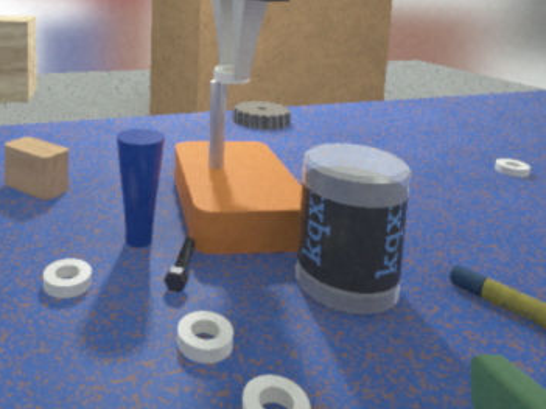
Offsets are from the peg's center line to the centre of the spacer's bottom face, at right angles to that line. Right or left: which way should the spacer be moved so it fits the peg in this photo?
left
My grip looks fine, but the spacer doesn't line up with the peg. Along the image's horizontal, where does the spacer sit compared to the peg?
To the right of it.
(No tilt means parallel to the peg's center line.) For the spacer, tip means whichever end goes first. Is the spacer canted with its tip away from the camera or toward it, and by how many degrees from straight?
Tip away from the camera, 5°
